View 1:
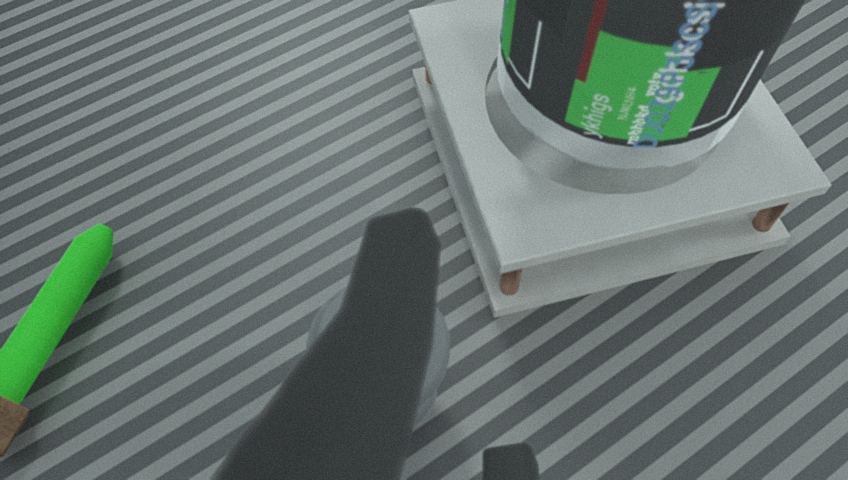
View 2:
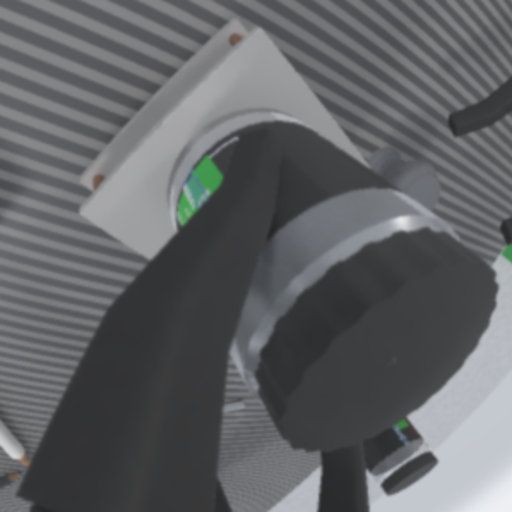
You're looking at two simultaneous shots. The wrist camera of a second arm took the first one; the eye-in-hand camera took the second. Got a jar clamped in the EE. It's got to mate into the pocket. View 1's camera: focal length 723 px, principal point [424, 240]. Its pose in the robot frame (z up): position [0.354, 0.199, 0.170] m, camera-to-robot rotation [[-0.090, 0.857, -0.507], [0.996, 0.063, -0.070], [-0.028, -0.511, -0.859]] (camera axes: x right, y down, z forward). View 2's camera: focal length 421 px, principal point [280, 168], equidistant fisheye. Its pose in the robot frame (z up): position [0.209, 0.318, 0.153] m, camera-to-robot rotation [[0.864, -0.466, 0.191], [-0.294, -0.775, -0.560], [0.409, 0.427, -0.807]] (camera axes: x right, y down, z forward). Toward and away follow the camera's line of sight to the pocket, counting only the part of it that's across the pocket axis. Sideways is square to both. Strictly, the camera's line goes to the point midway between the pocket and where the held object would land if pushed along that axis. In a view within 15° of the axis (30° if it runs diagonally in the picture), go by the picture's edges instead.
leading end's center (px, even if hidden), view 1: [616, 76]
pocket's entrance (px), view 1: [603, 96]
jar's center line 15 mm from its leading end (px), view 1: [631, 31]
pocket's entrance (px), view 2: [249, 187]
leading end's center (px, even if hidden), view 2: [253, 193]
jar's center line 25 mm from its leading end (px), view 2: [283, 230]
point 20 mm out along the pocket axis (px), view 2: [270, 216]
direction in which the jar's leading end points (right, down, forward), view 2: [-0.42, -0.40, 0.81]
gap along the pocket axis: 7 mm
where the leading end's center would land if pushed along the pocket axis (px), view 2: [246, 184]
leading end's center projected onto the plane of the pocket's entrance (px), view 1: [611, 95]

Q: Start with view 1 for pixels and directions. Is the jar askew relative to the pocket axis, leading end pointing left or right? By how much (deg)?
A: 1° left

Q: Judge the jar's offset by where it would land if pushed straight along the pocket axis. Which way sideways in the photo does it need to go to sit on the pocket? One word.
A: left

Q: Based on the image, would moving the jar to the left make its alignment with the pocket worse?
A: No

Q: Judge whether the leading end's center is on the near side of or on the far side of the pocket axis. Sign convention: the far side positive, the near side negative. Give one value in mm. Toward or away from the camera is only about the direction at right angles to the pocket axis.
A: 1

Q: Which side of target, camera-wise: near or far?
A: Far.
